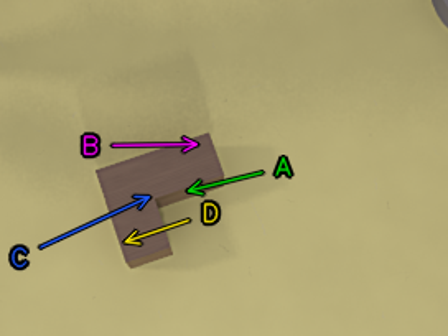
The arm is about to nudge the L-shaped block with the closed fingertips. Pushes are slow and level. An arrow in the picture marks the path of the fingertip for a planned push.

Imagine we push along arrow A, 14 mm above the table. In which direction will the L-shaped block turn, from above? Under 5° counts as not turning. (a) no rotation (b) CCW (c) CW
a

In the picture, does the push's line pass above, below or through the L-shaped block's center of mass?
Through it

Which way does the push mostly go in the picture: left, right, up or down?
left
